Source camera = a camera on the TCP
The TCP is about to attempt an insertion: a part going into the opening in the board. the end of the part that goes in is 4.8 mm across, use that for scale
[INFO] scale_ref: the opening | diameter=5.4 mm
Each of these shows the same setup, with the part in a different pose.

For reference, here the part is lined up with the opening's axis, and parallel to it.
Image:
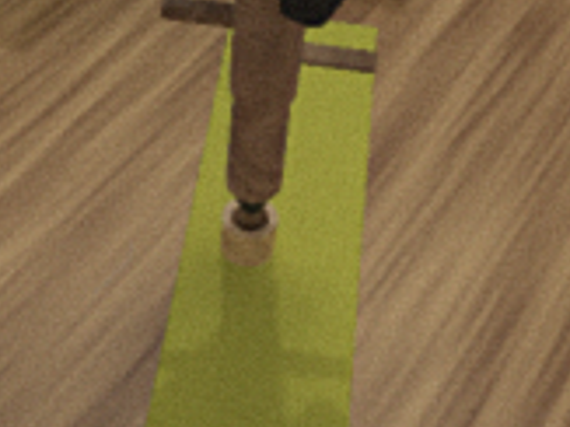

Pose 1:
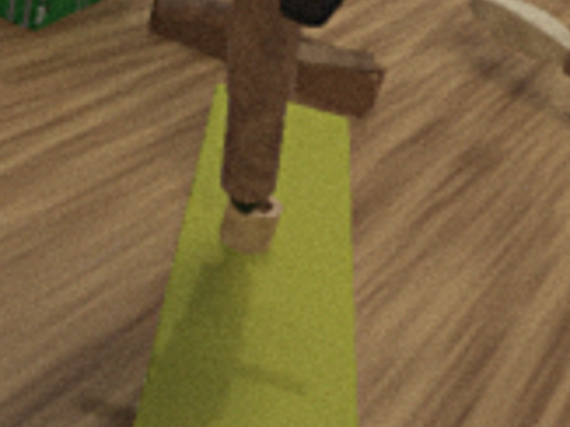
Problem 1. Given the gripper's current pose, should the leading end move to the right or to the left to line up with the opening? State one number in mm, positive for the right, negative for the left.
1
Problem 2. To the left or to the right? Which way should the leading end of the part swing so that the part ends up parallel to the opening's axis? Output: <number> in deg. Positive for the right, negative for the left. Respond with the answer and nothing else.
-7
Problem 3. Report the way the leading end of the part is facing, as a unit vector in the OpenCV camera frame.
[-0.09, 0.64, 0.77]

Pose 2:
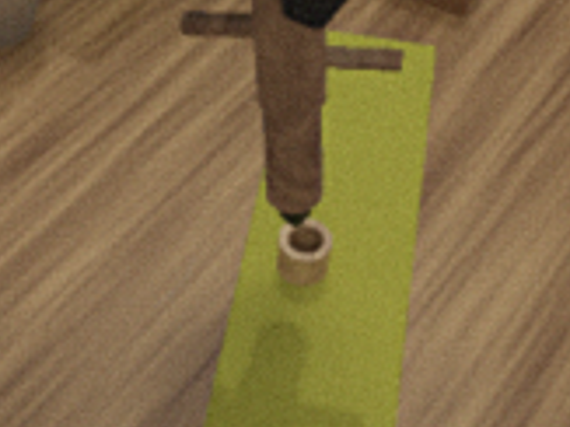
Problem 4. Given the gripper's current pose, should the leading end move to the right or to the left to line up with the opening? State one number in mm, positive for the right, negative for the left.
2
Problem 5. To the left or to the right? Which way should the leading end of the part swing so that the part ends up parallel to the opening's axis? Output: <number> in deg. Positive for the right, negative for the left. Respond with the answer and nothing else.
-6
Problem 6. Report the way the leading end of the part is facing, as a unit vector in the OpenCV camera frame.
[0.04, 0.66, 0.75]

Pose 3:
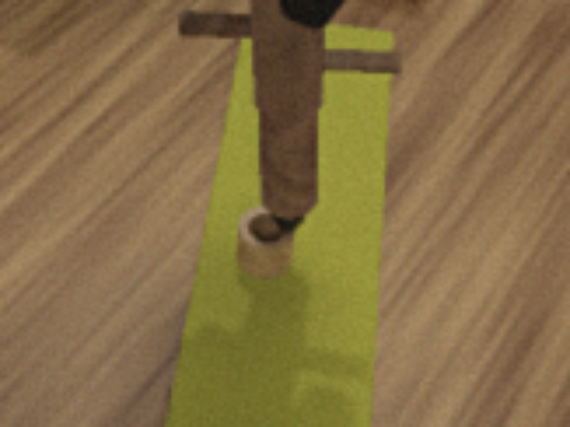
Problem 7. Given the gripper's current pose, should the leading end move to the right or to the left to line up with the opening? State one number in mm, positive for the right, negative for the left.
-3
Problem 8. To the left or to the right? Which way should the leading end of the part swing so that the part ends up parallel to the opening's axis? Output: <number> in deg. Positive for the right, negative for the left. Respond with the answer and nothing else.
-6
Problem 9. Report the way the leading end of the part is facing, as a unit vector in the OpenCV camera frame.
[0.02, 0.68, 0.73]

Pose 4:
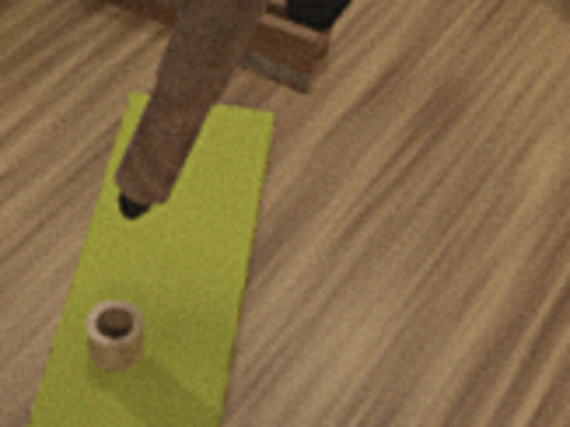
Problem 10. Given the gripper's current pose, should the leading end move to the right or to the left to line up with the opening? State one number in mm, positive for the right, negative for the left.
-3
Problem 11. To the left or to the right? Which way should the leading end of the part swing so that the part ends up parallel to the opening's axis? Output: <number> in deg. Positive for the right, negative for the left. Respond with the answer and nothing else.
20
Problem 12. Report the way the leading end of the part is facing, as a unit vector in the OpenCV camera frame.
[-0.40, 0.68, 0.61]

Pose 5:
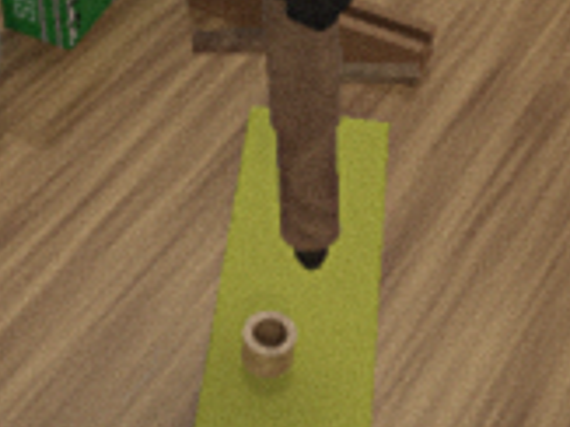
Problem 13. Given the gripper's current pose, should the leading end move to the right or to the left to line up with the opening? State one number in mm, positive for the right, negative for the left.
-5
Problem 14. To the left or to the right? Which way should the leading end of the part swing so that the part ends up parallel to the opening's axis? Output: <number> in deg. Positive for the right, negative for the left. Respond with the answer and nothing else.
-9
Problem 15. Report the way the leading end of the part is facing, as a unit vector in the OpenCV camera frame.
[0.06, 0.79, 0.61]

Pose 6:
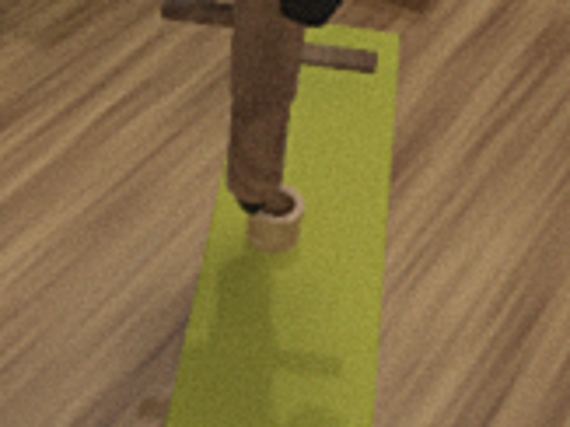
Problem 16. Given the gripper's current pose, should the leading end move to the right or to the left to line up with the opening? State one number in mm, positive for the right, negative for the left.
4
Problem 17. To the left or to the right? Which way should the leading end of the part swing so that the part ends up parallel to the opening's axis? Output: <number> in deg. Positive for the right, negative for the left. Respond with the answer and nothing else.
-1
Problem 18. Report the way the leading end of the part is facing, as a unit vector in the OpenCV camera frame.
[-0.07, 0.64, 0.77]

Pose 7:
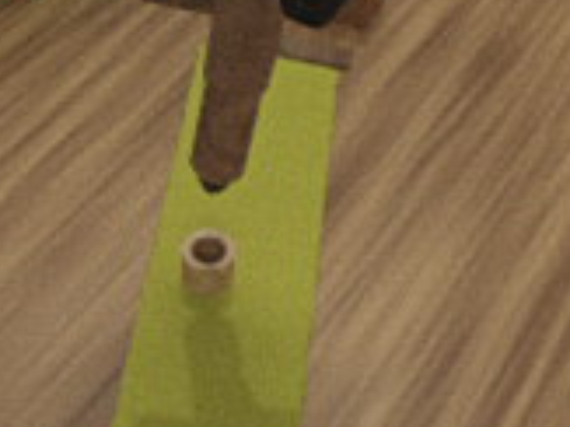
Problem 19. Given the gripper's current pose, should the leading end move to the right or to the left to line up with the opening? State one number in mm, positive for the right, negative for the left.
0
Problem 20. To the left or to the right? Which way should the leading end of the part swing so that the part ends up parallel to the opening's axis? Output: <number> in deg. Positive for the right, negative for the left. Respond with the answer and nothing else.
6
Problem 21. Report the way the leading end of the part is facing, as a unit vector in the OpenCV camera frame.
[-0.17, 0.58, 0.80]
